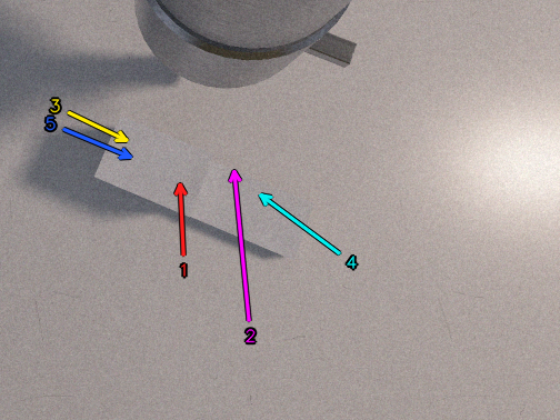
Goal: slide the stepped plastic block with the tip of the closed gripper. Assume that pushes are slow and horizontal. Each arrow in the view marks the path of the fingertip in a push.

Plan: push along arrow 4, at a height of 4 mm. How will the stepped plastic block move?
It slides, and turns counterclockwise by about 5° (seen from above).
